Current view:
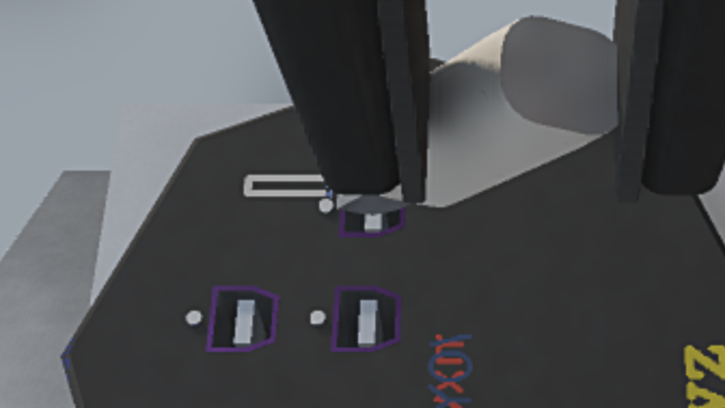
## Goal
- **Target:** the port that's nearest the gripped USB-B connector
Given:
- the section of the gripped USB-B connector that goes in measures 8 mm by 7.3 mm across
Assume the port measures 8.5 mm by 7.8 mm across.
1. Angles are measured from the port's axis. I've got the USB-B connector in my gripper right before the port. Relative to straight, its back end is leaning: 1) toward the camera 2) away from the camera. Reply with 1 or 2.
1
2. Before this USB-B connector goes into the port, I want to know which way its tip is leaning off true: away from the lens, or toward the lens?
Away from the lens
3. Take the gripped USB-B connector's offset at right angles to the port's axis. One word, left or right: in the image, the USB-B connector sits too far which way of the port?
right
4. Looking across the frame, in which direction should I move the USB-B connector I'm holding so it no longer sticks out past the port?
To the left.
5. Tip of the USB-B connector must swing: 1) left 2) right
2
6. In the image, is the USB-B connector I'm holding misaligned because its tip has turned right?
No
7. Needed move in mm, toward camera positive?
-2.9 mm
